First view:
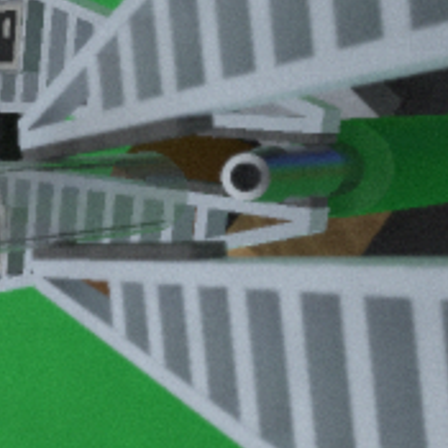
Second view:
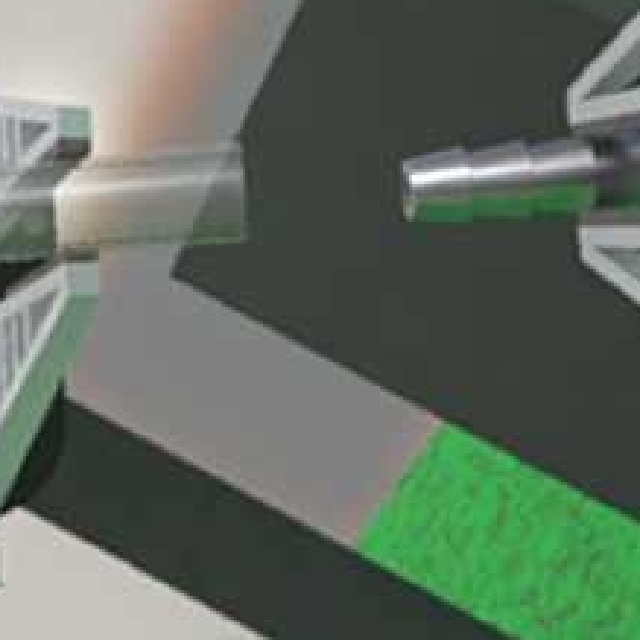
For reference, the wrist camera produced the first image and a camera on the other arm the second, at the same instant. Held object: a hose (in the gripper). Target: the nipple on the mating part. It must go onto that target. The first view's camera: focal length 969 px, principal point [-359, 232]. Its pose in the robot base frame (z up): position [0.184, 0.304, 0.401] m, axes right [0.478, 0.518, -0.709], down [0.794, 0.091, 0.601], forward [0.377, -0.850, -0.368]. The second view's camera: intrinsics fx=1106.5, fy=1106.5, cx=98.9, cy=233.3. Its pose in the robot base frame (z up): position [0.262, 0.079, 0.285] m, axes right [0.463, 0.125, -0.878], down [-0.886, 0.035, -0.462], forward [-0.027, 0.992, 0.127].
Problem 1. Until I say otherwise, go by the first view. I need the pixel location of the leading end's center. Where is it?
[149, 192]

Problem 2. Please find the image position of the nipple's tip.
[245, 177]

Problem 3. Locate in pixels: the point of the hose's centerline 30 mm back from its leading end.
[17, 205]

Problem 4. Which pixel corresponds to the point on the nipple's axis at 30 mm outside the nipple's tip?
[133, 187]

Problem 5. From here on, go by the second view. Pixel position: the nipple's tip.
[407, 190]

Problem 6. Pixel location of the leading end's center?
[244, 191]

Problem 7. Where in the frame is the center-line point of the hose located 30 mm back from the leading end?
[9, 212]

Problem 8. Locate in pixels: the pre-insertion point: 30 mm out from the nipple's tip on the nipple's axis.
[169, 211]

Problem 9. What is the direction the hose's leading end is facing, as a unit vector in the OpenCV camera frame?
[0.99, -0.08, -0.11]

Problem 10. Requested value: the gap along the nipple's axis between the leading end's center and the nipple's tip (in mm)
20.3 mm

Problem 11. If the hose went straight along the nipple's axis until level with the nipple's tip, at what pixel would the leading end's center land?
[410, 176]

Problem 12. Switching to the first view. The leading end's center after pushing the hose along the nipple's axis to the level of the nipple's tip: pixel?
[223, 185]

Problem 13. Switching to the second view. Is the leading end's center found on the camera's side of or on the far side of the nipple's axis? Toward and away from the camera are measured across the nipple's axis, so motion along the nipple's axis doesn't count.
Camera's side

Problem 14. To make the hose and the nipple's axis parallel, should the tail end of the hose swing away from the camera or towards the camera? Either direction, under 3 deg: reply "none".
none

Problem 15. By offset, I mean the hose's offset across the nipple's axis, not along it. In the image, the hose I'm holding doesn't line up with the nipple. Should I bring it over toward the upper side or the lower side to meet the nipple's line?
lower

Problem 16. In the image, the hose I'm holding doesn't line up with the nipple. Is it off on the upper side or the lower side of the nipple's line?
upper

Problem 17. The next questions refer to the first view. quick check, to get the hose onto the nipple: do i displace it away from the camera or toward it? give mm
toward the camera, 3.5 mm

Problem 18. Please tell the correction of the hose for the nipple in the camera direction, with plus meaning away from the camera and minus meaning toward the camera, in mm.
-3.5 mm

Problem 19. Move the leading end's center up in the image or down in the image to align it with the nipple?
Up

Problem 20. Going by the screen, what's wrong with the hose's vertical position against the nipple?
It's low
